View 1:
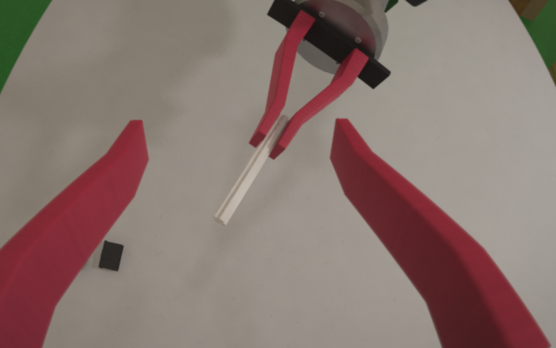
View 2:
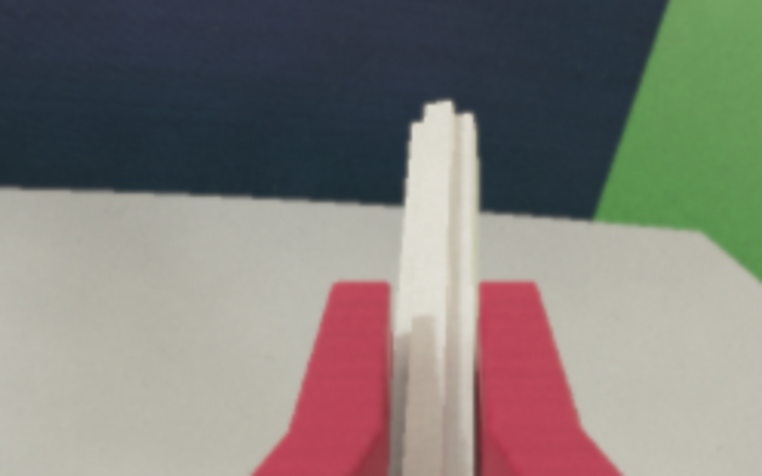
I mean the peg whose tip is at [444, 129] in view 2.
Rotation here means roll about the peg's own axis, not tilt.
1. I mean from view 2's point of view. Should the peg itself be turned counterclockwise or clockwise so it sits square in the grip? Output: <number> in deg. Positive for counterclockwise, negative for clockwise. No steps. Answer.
-12
